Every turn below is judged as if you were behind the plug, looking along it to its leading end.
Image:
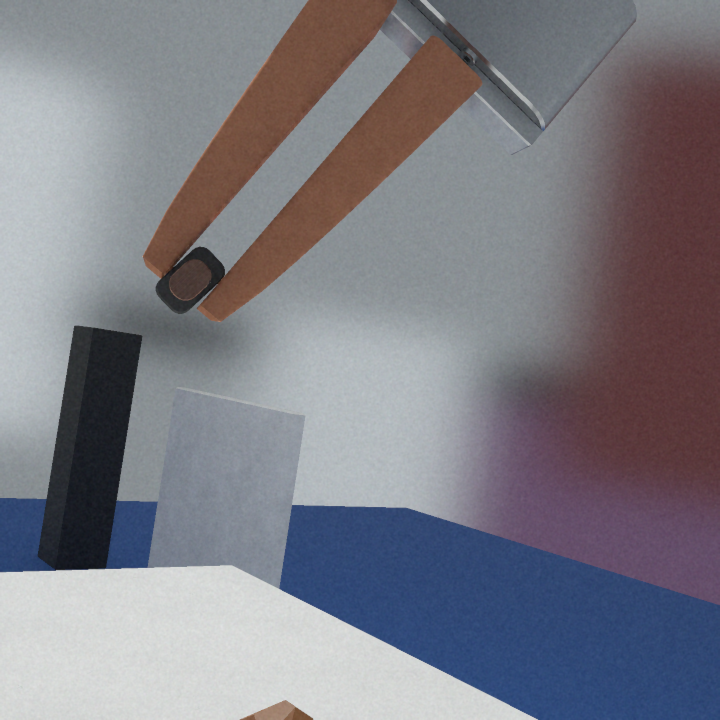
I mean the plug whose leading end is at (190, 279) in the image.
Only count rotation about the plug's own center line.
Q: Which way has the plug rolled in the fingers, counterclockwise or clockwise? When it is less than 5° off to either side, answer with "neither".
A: Counterclockwise
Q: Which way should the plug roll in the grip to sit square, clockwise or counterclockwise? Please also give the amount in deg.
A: Clockwise, 6°
